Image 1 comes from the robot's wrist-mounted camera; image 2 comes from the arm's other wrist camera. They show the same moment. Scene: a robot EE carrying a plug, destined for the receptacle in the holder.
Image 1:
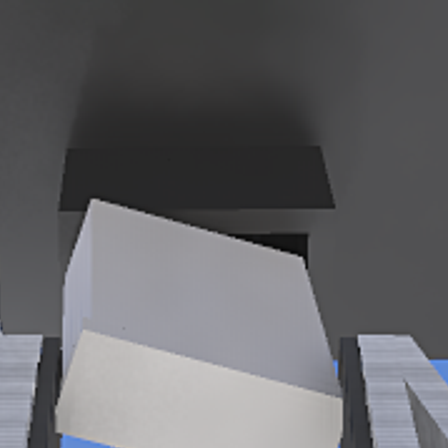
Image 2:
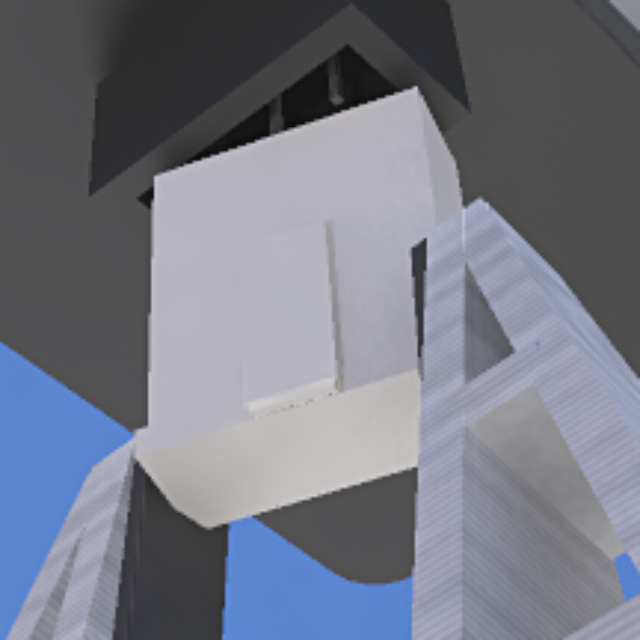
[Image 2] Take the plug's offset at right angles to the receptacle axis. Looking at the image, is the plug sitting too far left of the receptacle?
No
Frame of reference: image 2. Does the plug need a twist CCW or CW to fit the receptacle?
It needs a 19° twist CCW.
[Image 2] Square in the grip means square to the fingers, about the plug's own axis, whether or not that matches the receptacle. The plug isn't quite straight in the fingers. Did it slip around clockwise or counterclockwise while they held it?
It slipped around clockwise, 18 degrees.
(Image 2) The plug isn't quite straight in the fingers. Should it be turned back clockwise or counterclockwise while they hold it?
It should be turned back counterclockwise, 18 degrees.
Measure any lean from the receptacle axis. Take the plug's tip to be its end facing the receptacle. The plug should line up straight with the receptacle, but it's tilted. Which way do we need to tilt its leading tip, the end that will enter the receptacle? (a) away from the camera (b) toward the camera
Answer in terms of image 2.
a
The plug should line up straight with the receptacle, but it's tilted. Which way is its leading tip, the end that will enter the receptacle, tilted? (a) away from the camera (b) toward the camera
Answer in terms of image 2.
b
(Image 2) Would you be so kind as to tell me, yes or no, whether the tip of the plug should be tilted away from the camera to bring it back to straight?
Yes
